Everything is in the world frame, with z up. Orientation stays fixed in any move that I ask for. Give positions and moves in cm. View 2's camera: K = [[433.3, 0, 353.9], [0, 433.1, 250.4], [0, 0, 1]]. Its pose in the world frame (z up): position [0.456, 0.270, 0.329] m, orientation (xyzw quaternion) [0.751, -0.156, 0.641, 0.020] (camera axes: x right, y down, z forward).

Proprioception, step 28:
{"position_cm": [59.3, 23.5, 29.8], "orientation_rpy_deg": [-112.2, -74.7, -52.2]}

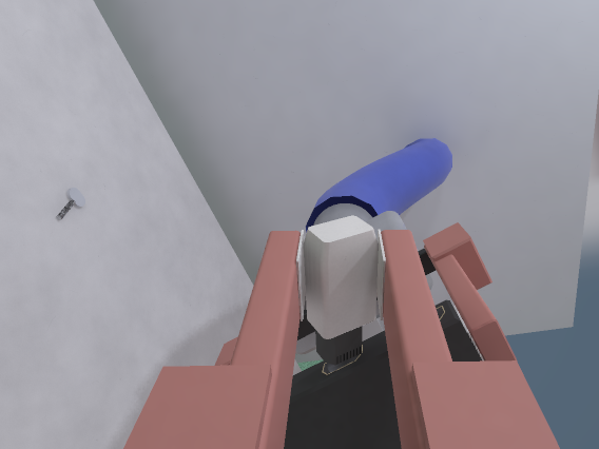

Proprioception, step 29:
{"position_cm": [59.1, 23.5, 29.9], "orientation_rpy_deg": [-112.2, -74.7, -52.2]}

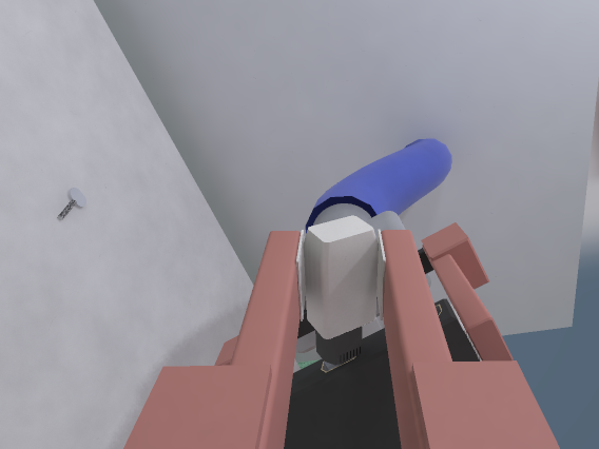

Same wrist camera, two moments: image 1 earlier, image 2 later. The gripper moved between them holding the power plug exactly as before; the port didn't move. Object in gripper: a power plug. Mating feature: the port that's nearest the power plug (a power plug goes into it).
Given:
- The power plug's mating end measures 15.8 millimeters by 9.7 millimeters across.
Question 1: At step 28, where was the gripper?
[59.3, 23.5, 29.8]
